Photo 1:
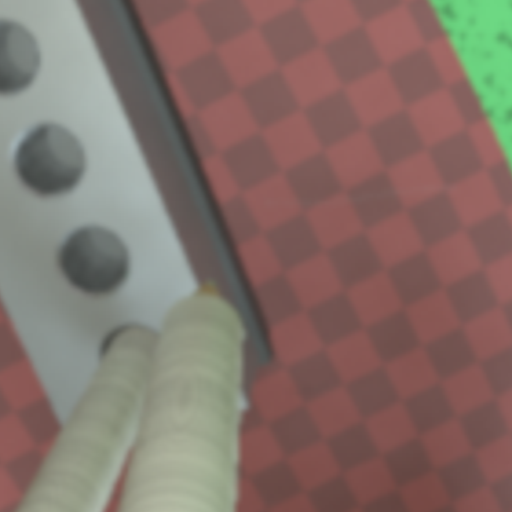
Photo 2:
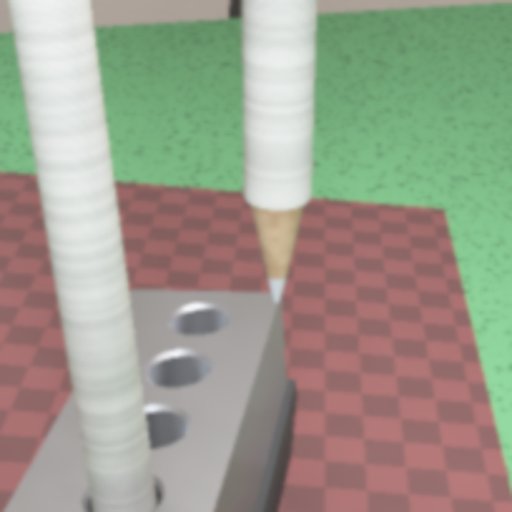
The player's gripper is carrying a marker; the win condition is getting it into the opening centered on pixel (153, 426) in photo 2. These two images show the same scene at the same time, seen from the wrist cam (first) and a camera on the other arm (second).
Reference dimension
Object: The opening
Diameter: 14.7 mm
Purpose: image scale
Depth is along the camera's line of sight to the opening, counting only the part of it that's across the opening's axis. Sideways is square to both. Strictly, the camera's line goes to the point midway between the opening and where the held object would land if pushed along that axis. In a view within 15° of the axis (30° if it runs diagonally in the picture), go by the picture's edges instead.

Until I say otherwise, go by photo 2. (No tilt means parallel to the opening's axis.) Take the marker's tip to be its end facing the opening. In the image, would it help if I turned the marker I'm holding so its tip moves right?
Yes
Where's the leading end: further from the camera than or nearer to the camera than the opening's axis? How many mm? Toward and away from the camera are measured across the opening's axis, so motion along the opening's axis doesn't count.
Nearer, 11.2 mm
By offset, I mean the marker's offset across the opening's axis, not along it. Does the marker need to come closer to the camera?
No.
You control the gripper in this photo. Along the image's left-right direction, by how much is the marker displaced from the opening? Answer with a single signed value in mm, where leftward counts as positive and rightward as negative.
-28.1 mm
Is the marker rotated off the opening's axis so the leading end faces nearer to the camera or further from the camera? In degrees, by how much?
Further, 4 degrees
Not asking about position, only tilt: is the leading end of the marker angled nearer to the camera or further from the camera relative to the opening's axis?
Further
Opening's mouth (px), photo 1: (92, 262)
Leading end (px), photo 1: (208, 282)
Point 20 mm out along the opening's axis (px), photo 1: (69, 292)
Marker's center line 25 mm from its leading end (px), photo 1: (201, 335)
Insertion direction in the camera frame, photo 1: [0.17, -0.38, 0.91]
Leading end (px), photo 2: (276, 300)
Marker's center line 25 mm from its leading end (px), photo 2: (277, 187)
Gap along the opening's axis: 34.4 mm
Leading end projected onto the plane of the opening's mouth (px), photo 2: (286, 442)
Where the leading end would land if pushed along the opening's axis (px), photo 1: (229, 230)
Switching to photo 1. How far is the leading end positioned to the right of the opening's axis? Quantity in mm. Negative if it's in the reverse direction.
21.1
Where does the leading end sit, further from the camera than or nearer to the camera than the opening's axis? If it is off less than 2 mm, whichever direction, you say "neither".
Nearer
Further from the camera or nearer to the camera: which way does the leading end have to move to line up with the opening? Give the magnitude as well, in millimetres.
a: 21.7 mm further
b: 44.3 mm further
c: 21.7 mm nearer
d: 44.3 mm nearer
a
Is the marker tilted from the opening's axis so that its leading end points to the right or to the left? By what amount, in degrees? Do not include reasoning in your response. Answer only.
Left, 5 degrees
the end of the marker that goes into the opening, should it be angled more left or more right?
right
